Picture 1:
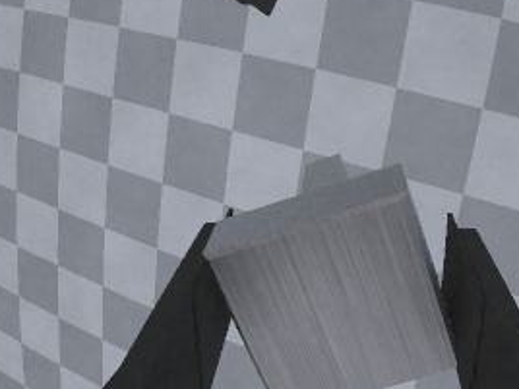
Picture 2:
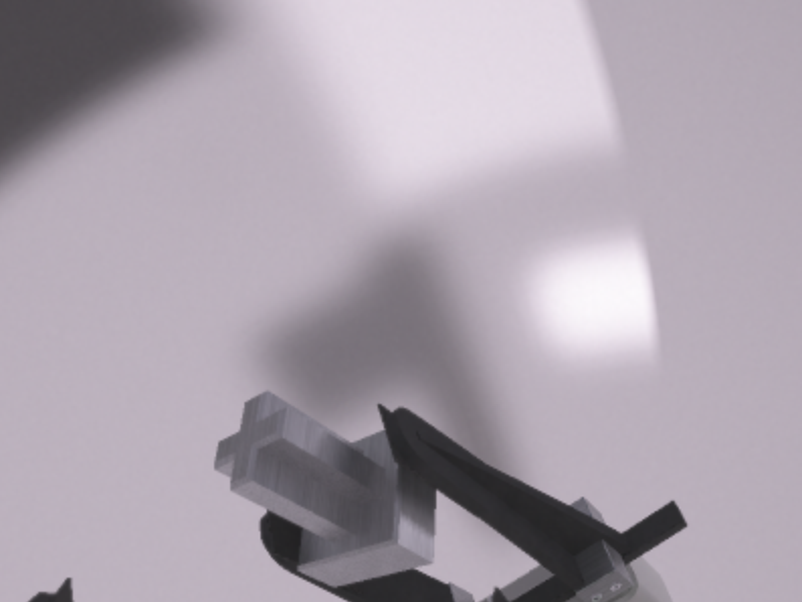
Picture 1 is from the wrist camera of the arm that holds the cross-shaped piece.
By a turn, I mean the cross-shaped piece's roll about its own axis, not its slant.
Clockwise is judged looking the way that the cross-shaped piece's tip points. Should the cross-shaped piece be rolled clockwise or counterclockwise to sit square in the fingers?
clockwise
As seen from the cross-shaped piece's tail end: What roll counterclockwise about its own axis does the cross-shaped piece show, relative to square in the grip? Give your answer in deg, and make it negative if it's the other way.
20
